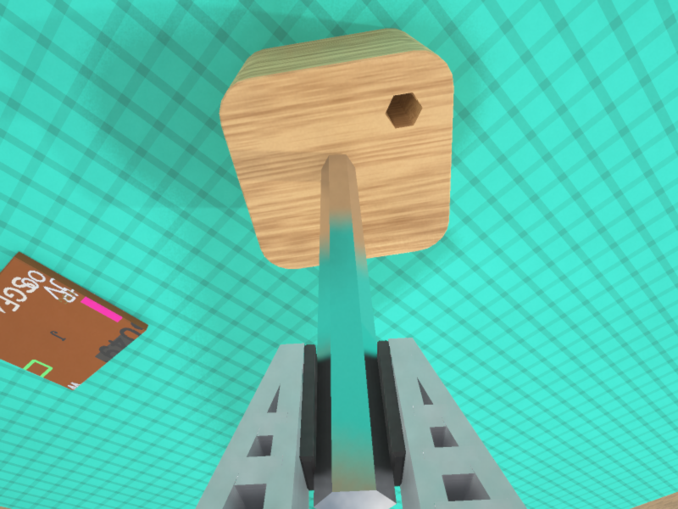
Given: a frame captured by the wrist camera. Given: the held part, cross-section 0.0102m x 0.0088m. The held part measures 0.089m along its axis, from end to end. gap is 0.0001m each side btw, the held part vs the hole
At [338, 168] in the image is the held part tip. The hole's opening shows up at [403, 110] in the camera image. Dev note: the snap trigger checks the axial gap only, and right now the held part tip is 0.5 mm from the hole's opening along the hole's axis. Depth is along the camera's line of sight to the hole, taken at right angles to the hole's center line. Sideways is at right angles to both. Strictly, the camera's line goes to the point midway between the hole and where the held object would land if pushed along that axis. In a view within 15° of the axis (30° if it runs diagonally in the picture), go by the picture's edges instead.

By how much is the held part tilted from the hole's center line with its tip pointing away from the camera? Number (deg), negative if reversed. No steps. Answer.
-2
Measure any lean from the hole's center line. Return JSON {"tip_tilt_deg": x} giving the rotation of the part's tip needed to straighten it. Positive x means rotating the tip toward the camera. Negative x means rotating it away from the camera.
{"tip_tilt_deg": -2}
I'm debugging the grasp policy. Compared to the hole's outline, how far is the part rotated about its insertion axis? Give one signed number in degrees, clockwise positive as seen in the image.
5°
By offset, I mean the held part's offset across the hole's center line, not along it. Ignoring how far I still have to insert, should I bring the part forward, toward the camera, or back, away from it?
I should bring it forward.
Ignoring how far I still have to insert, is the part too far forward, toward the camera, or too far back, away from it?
It's too far back.
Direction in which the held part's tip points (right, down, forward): [-0.02, -0.63, 0.78]
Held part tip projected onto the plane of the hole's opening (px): [338, 168]
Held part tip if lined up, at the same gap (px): [404, 111]
